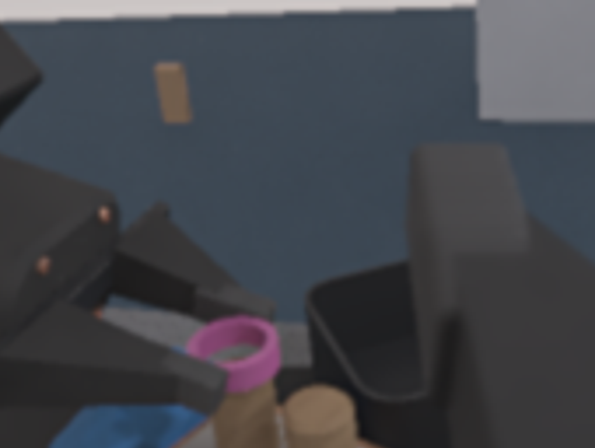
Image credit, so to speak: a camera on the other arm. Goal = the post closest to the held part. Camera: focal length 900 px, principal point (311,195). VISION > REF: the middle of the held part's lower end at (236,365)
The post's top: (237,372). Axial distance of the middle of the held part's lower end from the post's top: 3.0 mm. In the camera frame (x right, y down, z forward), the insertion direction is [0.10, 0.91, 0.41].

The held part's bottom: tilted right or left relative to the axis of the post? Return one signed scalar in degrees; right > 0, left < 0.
0
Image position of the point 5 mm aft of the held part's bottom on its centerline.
(233,351)
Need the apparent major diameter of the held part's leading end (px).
90
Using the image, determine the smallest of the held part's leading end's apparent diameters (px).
51
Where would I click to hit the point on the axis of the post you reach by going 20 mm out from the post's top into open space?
(228,318)
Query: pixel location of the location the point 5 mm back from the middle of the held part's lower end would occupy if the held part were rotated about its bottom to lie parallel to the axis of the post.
(233,351)
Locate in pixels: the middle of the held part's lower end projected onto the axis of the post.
(235,365)
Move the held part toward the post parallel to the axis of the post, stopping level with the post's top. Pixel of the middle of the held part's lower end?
(237,373)
